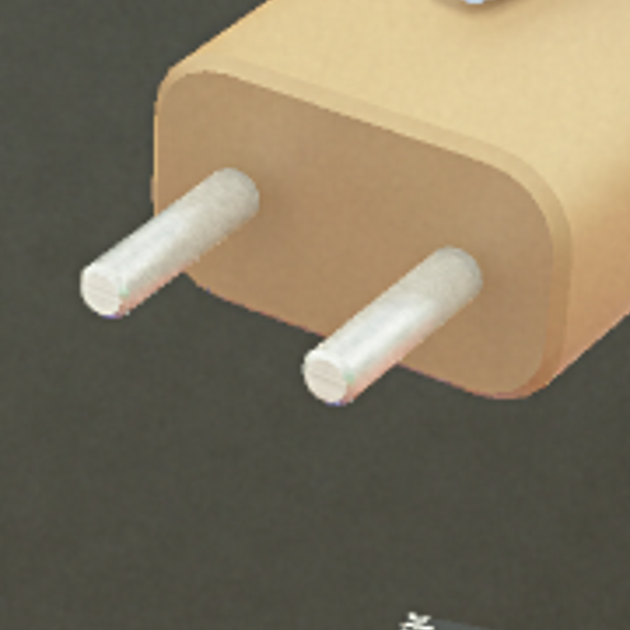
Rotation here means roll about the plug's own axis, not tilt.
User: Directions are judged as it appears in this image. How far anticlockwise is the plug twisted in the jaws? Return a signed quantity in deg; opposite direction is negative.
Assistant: -6
